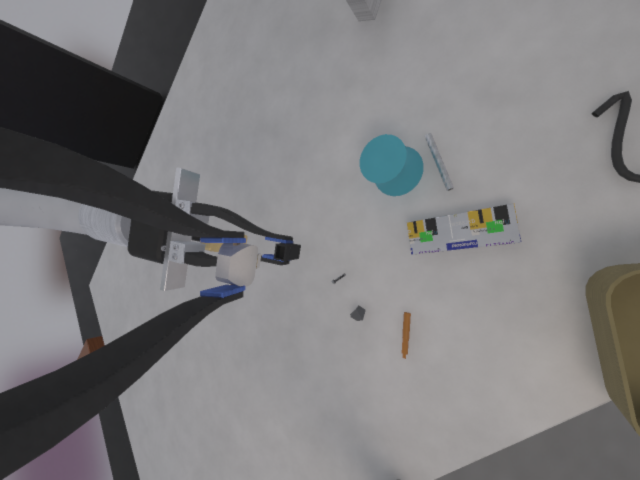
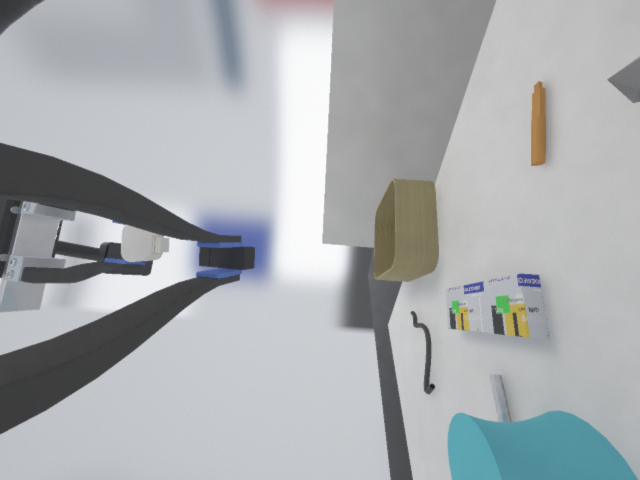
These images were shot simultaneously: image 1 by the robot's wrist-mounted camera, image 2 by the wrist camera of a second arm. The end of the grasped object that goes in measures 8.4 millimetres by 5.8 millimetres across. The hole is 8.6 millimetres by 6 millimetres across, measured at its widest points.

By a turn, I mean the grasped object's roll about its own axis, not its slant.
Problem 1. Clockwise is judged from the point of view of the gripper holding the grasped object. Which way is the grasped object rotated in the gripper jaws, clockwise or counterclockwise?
Clockwise
